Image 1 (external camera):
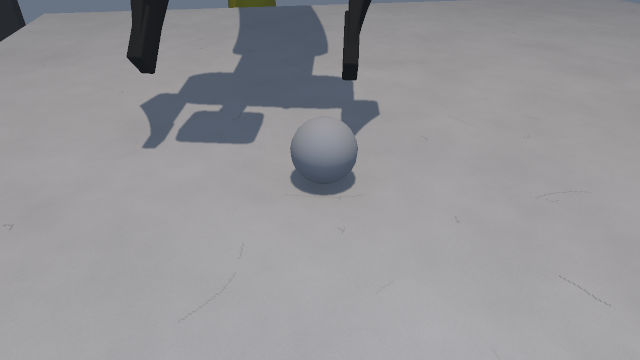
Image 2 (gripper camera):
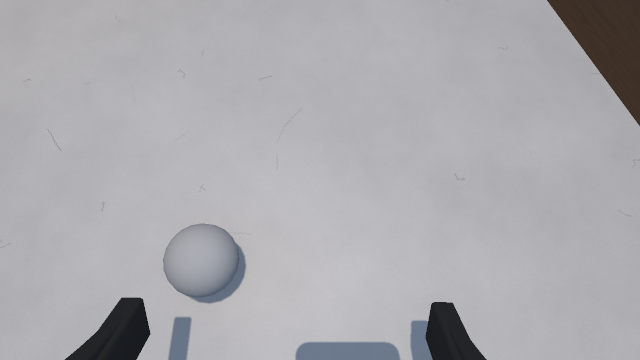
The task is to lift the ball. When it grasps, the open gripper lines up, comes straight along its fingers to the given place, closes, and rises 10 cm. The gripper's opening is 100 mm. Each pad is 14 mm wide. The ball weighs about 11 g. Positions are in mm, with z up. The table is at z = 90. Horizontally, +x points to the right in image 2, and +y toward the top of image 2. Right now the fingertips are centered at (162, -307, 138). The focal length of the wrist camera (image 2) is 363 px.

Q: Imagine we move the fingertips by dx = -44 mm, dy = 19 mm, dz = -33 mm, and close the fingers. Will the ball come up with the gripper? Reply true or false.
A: true
